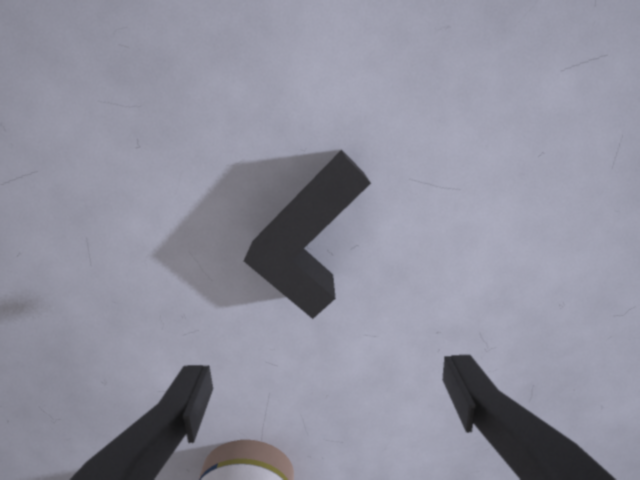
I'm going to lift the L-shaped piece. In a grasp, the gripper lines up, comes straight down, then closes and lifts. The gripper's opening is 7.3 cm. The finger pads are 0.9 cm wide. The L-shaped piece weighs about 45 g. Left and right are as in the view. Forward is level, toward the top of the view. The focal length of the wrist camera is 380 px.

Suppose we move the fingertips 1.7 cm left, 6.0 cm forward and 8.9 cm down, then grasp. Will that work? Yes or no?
No
